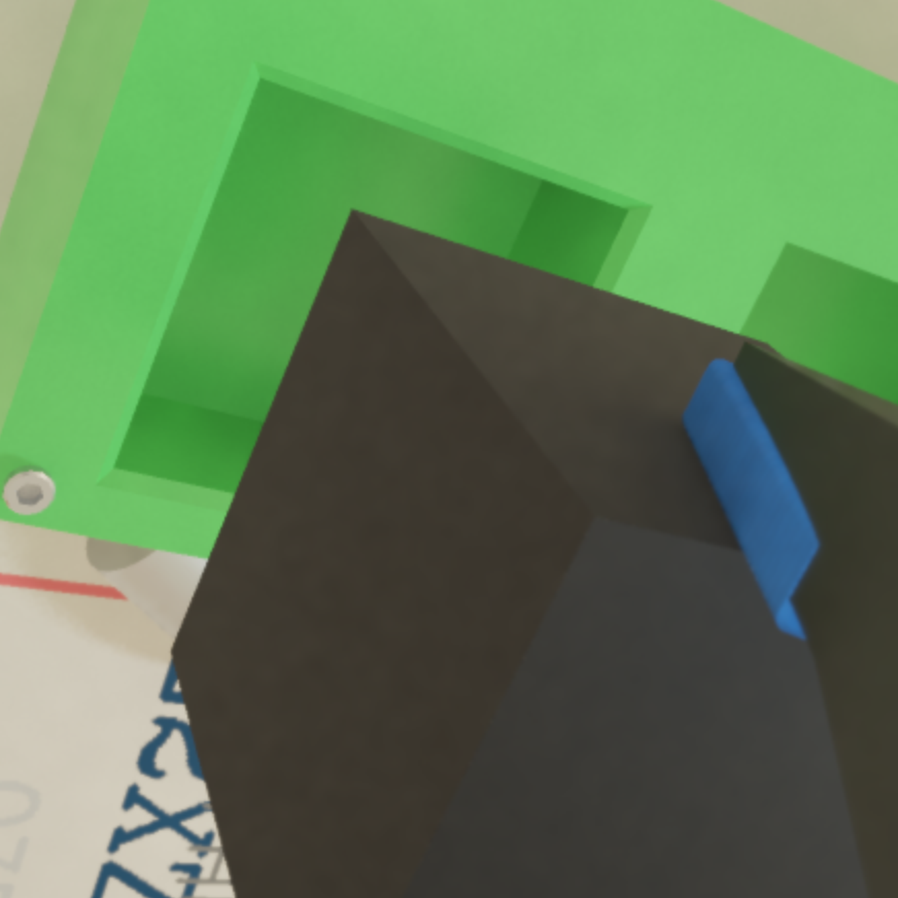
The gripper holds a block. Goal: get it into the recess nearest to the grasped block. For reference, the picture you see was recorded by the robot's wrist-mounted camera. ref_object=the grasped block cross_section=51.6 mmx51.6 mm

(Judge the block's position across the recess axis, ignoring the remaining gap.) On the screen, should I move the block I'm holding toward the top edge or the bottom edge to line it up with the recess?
bottom
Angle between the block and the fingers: 19.7°
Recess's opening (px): (380, 342)
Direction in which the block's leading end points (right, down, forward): [-0.32, -0.44, 0.84]
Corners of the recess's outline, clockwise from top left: (263, 81), (635, 214), (474, 551), (115, 475)
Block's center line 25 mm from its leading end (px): (565, 627)
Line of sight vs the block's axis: 37.0°
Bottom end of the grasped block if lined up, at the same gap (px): (486, 497)
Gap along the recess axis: 41.0 mm
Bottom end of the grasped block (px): (475, 493)

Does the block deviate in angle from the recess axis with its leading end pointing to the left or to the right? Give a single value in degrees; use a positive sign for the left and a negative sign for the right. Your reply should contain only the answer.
0.0
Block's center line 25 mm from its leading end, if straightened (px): (565, 627)
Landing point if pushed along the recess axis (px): (371, 338)
